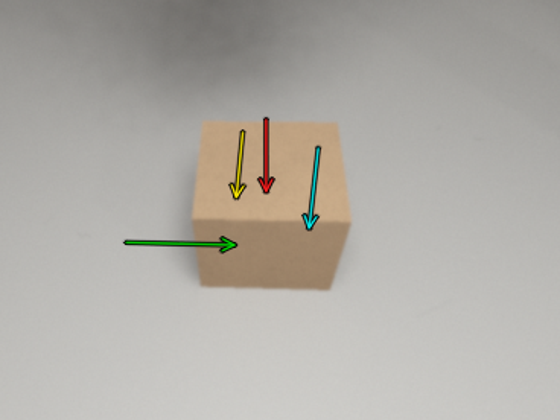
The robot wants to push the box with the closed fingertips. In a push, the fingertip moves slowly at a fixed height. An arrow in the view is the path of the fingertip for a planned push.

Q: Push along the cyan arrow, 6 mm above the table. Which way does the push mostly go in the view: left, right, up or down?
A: down

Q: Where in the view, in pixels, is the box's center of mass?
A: (267, 207)

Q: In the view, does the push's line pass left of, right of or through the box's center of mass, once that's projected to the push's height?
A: Right of it

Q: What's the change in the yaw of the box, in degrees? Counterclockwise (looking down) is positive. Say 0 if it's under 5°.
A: -35
